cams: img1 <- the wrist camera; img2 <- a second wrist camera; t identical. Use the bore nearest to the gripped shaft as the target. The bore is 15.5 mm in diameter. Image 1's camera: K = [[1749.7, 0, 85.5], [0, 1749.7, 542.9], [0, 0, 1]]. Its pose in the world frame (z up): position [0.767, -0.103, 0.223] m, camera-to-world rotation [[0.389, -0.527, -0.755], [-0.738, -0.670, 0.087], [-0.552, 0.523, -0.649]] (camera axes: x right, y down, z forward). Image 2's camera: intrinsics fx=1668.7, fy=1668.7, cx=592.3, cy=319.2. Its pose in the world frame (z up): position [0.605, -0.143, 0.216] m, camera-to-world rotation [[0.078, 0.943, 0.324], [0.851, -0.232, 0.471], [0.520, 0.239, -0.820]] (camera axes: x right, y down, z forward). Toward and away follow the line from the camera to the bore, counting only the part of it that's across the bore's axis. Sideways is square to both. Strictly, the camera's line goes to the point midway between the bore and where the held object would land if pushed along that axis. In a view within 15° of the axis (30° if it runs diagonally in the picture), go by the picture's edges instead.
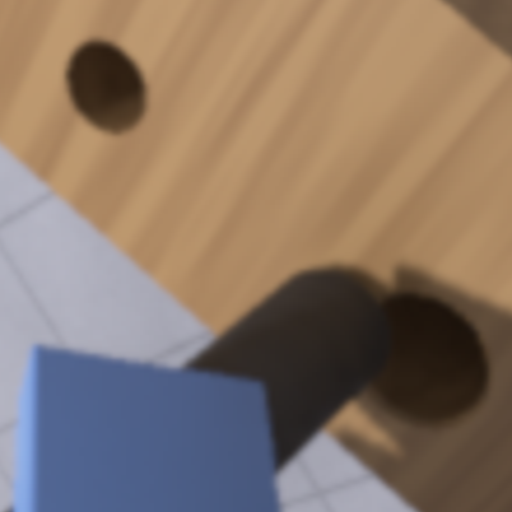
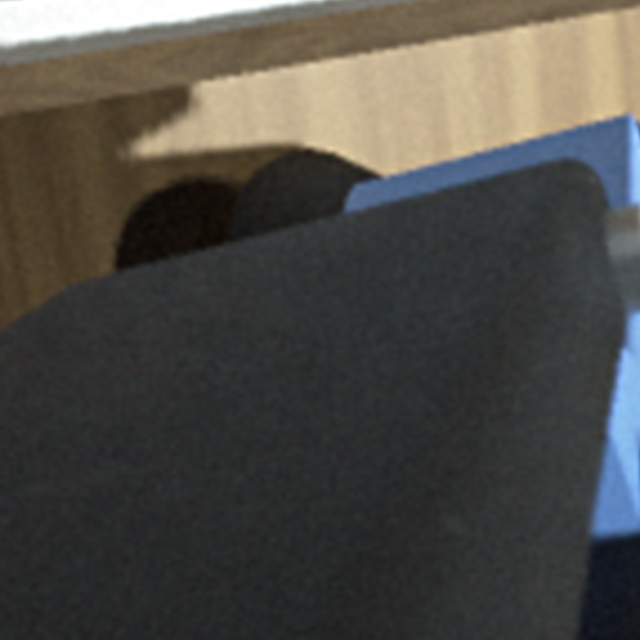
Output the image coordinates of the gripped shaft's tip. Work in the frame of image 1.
(330, 330)
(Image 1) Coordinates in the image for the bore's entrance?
(418, 361)
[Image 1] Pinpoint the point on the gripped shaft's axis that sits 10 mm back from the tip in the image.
(286, 369)
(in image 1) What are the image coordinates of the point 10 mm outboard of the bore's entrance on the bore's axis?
(378, 404)
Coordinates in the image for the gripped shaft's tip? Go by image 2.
(304, 225)
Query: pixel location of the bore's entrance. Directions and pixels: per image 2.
(200, 263)
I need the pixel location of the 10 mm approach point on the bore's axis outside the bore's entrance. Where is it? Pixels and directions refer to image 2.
(237, 287)
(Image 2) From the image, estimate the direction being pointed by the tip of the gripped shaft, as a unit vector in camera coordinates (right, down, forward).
[-0.54, -0.27, 0.80]
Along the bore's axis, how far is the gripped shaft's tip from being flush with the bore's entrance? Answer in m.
0.0032 m
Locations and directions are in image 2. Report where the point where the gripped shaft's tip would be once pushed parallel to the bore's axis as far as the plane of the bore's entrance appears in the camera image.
(292, 218)
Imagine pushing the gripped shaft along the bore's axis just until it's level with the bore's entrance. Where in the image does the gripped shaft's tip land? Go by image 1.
(343, 317)
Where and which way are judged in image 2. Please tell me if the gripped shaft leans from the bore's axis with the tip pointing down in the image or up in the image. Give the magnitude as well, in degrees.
Up, 1 deg
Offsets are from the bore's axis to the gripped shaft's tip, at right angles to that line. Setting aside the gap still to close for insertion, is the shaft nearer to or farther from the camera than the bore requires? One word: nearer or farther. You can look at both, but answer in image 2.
farther
